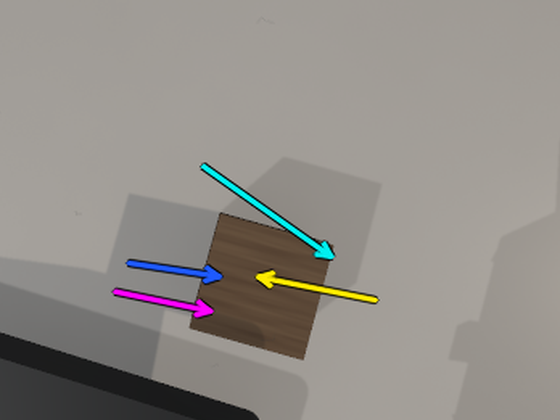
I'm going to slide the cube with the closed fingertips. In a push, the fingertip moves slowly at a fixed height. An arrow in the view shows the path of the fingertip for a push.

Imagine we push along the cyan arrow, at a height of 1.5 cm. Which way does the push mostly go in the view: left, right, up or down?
right

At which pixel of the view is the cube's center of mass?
(257, 279)

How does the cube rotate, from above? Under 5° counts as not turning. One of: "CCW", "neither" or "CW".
CW
